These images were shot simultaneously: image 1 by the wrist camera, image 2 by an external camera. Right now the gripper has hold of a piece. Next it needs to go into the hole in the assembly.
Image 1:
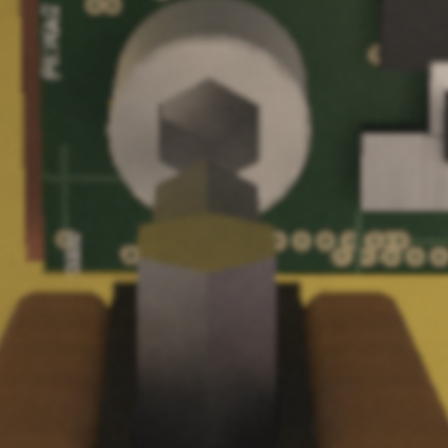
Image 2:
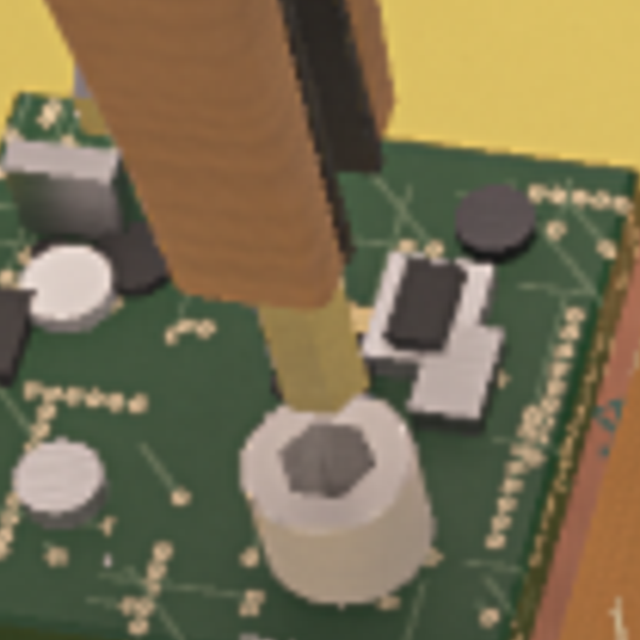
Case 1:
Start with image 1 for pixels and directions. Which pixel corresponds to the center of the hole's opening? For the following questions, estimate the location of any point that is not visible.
(209, 133)

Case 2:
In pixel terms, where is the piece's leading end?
(206, 211)

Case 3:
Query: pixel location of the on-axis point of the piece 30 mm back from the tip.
(206, 430)

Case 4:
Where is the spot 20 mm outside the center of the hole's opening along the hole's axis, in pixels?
(204, 246)

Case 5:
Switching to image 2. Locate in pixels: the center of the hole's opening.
(326, 459)

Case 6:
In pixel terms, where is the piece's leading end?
(323, 383)

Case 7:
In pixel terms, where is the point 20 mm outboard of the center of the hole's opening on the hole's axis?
(280, 302)

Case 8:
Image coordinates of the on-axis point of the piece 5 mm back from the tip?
(311, 342)

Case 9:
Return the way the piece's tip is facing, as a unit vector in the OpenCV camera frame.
[0.04, 0.45, 0.89]

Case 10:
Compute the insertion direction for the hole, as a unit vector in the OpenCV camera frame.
[0.04, 0.44, 0.90]

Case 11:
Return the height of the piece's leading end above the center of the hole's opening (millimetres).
10.4 mm

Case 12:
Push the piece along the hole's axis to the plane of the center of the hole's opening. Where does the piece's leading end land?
(346, 462)

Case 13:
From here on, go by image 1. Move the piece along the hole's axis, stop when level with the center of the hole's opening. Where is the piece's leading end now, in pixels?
(208, 155)

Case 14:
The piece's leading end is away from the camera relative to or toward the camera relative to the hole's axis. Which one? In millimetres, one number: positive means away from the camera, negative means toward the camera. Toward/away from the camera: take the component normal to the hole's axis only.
+1.6

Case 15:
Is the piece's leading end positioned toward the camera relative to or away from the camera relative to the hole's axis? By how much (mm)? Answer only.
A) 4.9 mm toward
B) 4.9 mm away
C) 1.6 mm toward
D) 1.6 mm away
D
